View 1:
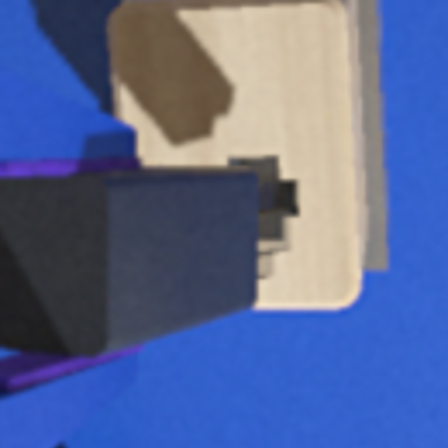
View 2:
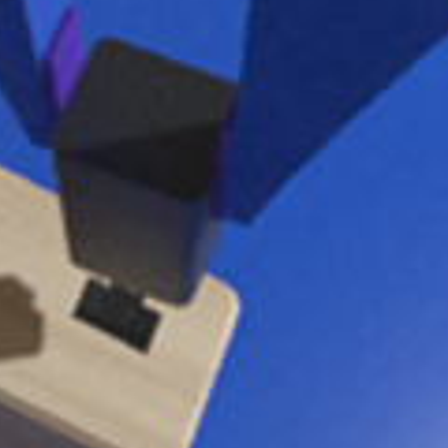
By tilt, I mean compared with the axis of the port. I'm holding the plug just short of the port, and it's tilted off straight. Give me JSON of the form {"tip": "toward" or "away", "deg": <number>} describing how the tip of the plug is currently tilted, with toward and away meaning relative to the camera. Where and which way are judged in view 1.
{"tip": "away", "deg": 10}

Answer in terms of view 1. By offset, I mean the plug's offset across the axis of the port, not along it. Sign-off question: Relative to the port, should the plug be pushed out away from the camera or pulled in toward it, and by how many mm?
Out away from the camera, 0.9 mm

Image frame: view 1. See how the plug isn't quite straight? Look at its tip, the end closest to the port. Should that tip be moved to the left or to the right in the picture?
Left

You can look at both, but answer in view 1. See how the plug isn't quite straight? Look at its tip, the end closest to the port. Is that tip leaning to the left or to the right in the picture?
Right

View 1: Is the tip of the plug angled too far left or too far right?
Too far right
